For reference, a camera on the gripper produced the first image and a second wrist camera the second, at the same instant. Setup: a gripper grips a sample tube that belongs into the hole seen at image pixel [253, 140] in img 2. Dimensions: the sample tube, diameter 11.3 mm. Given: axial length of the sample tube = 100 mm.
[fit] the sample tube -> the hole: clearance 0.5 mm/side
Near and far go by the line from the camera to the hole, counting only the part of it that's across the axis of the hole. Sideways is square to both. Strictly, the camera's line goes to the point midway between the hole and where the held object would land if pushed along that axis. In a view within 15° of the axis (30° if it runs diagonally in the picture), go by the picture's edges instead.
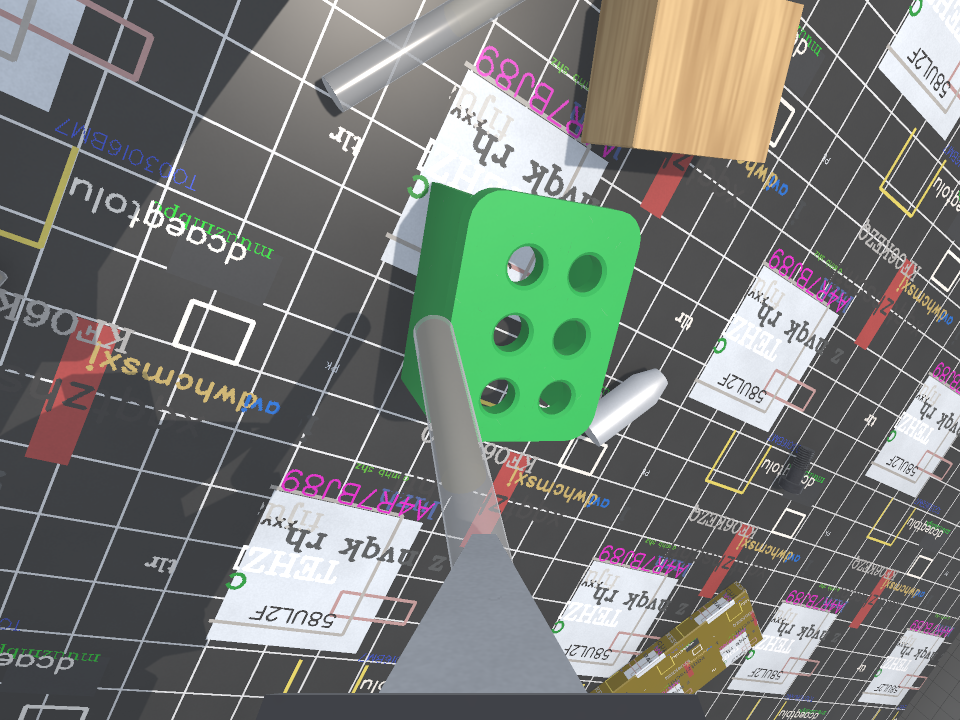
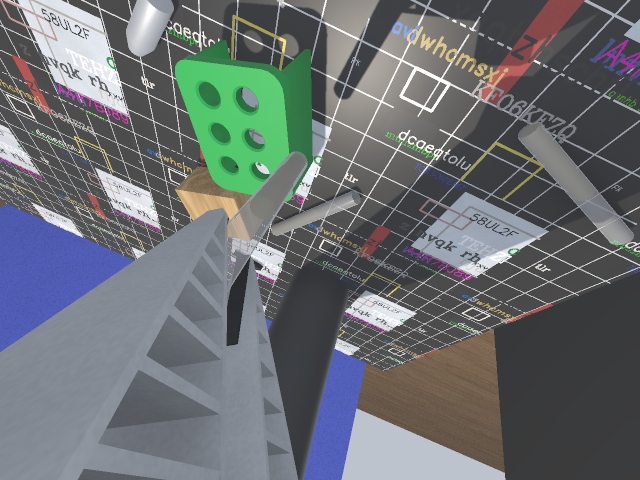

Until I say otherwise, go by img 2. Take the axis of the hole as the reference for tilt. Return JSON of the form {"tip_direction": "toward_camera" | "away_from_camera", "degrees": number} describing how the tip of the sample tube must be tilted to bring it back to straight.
{"tip_direction": "toward_camera", "degrees": 17.9}
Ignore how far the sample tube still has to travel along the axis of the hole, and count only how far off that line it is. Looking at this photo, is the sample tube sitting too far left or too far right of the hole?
It's sitting too far right.
